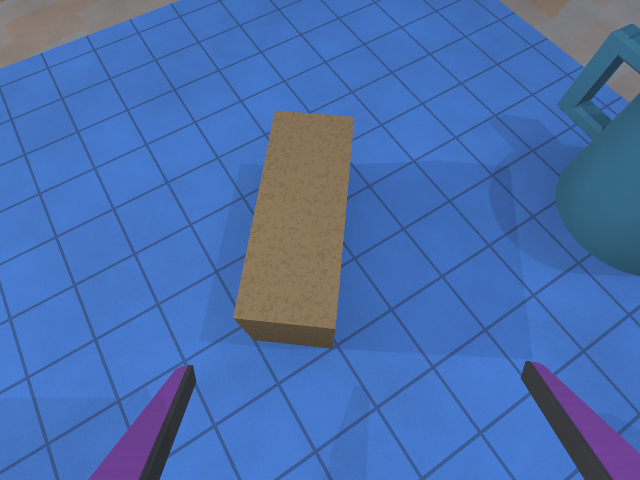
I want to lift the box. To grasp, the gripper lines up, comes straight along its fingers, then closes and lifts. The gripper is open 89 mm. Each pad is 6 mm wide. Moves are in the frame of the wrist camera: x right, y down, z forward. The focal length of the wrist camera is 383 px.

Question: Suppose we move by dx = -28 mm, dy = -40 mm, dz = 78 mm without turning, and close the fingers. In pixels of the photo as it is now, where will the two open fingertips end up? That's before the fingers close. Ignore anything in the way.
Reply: [190, 232] and [376, 230]

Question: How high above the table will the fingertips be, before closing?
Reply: 20 mm

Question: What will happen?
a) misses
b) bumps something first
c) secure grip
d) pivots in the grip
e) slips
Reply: c

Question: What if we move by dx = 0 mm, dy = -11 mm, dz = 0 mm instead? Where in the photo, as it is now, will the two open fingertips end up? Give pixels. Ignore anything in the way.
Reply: [195, 331] and [522, 327]

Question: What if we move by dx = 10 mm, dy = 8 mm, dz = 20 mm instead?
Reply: [247, 375] and [522, 372]

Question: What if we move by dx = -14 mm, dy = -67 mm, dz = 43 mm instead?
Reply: [194, 159] and [426, 156]

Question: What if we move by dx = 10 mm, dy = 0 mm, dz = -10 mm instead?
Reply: [222, 387] and [585, 383]

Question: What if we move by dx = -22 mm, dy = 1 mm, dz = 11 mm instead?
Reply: [133, 363] and [430, 360]

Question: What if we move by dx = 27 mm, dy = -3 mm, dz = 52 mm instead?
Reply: [304, 322] and [522, 319]

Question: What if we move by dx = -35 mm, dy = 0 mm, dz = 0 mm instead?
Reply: [65, 372] and [393, 369]

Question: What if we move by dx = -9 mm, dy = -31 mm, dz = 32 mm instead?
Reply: [200, 253] and [450, 250]
